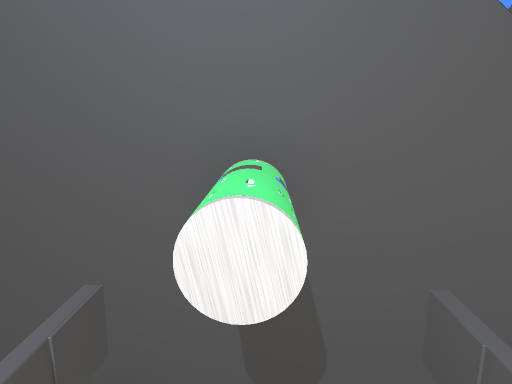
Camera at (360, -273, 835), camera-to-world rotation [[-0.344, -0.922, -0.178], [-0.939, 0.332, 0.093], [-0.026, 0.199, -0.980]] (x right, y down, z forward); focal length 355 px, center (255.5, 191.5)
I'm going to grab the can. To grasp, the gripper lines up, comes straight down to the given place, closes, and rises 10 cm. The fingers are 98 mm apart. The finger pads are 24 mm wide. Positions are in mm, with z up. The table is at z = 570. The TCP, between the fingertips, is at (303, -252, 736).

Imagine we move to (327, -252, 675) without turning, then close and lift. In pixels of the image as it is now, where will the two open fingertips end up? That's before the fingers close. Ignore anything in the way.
(142, 202) and (354, 204)

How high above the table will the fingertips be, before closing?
105 mm

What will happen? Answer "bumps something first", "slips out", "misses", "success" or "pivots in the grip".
success

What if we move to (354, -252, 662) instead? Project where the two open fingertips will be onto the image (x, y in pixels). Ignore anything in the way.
(128, 146) and (329, 147)

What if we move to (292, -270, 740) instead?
(170, 341) and (504, 347)
